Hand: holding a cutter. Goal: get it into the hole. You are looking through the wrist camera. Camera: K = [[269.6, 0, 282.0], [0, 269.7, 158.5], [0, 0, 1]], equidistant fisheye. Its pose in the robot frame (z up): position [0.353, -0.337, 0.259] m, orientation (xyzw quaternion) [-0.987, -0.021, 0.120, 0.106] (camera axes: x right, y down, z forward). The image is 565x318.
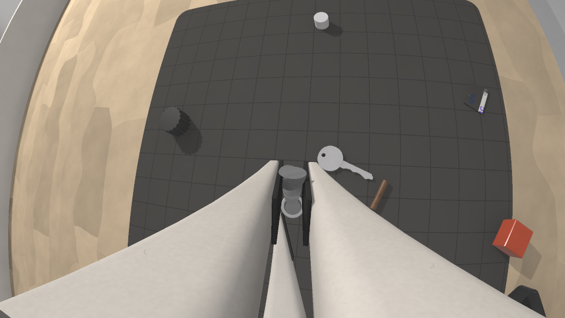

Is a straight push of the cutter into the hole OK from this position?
Not yet. Move the cutter 4.4 mm toward the bottom of the picture. Then push it straight in.

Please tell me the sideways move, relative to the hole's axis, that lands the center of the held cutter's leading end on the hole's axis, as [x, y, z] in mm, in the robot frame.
[0.8, -4.4, -0.1]

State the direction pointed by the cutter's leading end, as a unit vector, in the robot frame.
[-0.20, -0.02, -0.98]

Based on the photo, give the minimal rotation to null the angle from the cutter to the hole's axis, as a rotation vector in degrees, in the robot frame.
[0, -1, 0]
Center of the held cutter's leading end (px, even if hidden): (291, 197)
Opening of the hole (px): (292, 206)
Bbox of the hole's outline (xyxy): [283, 197, 301, 214]
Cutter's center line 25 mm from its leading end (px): (291, 192)
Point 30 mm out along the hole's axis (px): (292, 202)
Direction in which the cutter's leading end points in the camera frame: [0.03, 0.23, 0.97]
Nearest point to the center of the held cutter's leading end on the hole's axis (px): (292, 205)
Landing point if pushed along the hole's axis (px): (291, 197)
